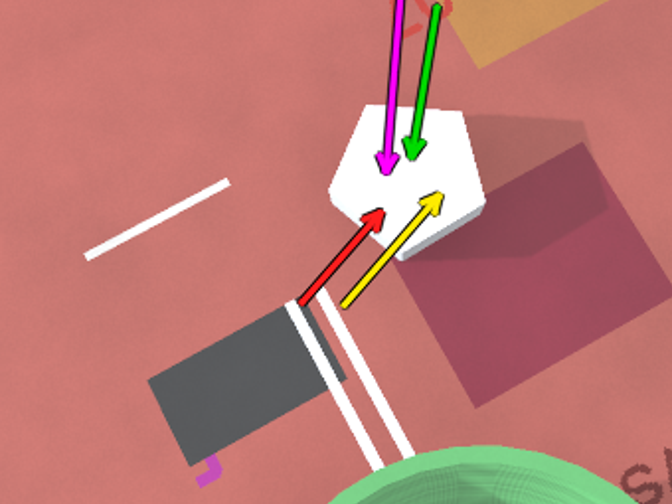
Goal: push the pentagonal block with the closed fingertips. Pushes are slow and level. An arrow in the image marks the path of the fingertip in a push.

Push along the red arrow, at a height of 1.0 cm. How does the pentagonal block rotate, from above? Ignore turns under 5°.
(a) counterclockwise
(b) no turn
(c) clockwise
b
